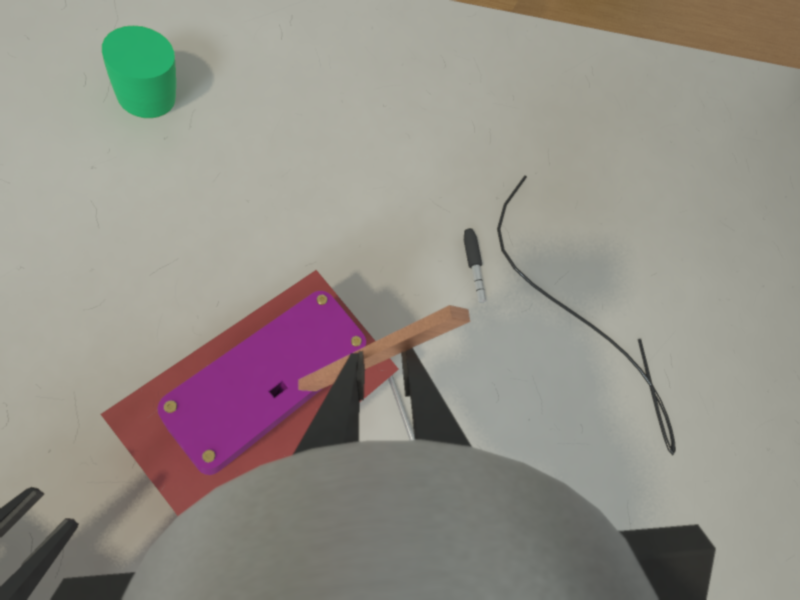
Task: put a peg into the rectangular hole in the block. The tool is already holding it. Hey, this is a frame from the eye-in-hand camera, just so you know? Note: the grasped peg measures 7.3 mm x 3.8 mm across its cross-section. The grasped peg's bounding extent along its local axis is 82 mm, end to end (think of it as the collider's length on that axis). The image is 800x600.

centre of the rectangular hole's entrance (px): (278, 389)
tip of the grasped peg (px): (306, 385)
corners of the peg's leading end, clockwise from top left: (298, 380), (315, 381), (315, 391), (298, 390)
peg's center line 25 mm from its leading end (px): (343, 368)
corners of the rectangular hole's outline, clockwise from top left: (268, 390), (282, 380), (288, 387), (274, 398)
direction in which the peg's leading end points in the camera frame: [-0.63, 0.35, 0.70]
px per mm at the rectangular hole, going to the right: 2.3
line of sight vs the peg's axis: 33°
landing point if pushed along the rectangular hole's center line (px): (292, 405)
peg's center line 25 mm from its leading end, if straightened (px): (317, 370)
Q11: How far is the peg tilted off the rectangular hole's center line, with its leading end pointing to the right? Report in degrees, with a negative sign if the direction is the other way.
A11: -22
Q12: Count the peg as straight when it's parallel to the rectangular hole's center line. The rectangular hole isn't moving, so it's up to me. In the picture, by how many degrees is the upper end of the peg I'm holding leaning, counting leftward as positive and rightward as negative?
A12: -22°
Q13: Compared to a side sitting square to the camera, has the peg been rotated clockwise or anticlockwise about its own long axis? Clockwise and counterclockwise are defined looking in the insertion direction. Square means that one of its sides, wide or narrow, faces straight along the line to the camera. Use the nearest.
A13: clockwise
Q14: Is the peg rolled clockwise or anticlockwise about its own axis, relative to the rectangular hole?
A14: clockwise
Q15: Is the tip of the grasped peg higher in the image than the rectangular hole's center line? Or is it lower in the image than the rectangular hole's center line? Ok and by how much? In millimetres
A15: 7 mm lower
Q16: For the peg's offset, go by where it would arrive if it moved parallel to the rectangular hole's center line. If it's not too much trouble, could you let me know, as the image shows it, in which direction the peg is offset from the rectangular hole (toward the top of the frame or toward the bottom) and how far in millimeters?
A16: Toward the bottom of the frame, 7 mm
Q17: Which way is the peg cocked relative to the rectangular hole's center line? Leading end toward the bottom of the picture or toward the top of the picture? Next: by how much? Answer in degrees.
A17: 4° down
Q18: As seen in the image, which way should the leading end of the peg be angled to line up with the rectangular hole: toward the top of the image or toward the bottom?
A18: top
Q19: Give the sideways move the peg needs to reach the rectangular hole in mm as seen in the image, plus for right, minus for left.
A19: -7 mm
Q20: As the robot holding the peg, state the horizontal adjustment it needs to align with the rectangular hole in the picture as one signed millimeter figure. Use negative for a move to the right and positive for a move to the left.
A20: +7 mm
